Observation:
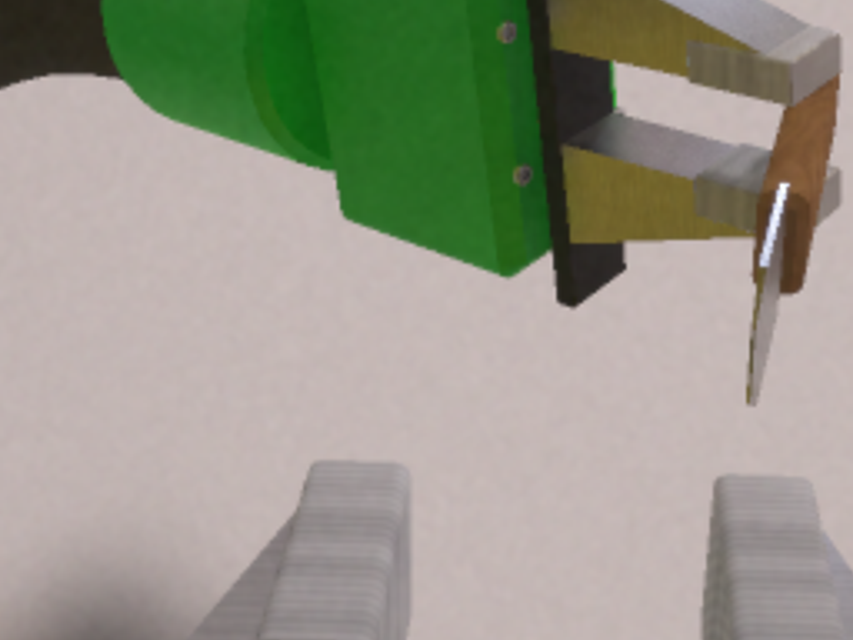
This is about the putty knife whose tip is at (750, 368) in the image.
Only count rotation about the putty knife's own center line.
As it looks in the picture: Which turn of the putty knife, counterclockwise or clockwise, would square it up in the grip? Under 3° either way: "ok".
Counterclockwise
